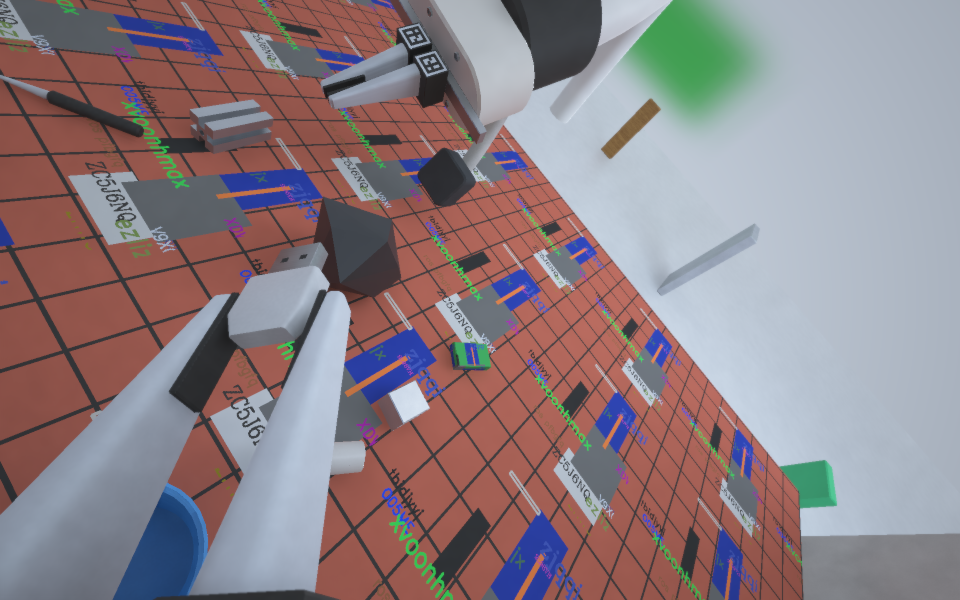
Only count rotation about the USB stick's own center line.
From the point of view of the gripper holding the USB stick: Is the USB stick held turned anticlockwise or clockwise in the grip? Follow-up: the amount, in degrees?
10.6° anticlockwise
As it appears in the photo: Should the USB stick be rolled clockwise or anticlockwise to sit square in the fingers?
Clockwise
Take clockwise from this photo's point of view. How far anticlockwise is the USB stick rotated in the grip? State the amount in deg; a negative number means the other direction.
+10.6
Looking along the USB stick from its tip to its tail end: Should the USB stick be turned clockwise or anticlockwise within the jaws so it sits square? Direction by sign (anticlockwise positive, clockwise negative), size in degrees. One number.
+10.6
